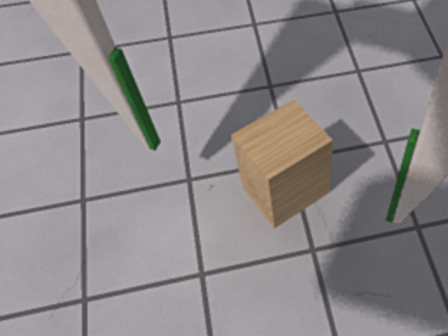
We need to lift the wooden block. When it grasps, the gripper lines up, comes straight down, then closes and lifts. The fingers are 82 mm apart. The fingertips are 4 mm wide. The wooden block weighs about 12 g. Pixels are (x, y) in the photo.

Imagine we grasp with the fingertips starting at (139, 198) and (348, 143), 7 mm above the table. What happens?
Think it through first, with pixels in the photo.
Way in: clear.
The fingers overlap it by 28 mm from their tips.
They only catch its edge, so the first finger pushes it aside.
Answer: A finger catches its edge, and pushes it aside.
